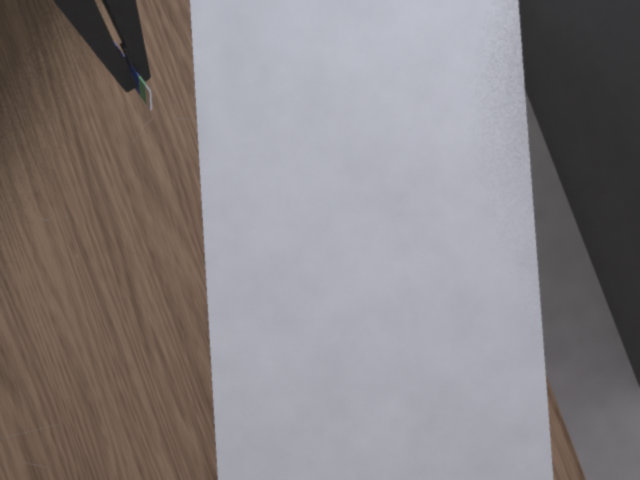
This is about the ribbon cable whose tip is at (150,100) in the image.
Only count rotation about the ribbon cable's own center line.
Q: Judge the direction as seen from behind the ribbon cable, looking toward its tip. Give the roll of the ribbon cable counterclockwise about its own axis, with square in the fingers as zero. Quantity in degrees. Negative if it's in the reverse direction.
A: 4.8

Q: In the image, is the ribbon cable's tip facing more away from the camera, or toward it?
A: Toward

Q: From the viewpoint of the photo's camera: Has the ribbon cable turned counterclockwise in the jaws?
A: No
